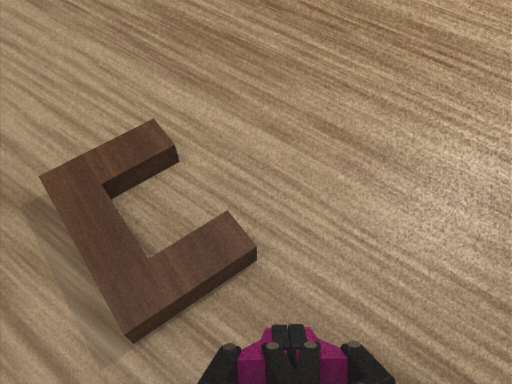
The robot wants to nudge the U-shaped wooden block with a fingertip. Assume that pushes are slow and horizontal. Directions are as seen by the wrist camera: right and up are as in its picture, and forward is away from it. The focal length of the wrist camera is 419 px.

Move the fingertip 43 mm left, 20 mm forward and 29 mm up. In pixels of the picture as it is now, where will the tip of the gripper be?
(188, 262)

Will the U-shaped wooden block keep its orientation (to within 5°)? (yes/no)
yes
